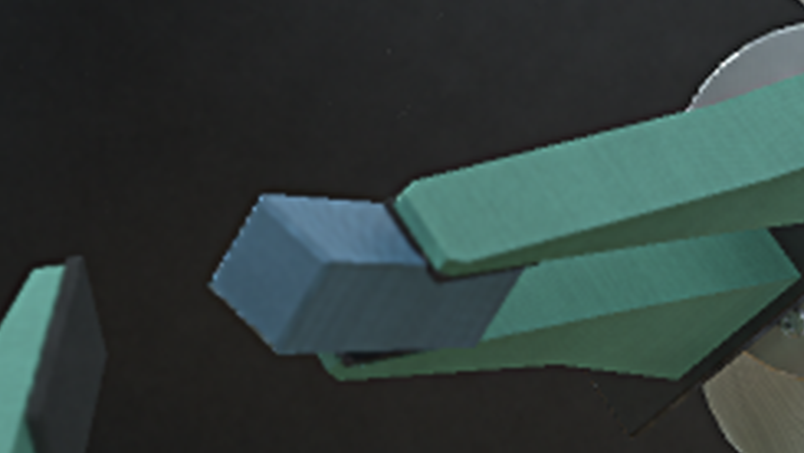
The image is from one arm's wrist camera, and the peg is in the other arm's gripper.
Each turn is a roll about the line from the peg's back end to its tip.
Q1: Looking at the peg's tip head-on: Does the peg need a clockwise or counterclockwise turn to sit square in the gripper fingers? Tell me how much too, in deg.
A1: Clockwise, 17°

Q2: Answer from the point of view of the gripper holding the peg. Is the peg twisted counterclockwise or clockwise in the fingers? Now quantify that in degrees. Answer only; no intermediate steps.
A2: Clockwise, 17°
